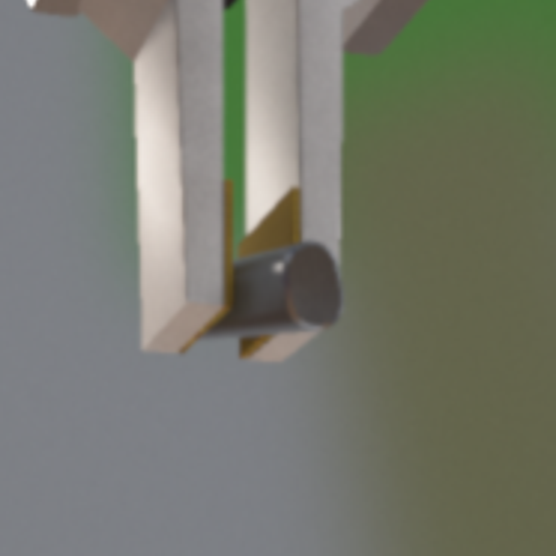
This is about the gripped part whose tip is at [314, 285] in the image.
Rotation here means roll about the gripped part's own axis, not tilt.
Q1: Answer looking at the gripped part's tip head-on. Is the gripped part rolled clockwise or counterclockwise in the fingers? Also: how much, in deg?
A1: 15° counterclockwise

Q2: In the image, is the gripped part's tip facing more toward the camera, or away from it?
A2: toward
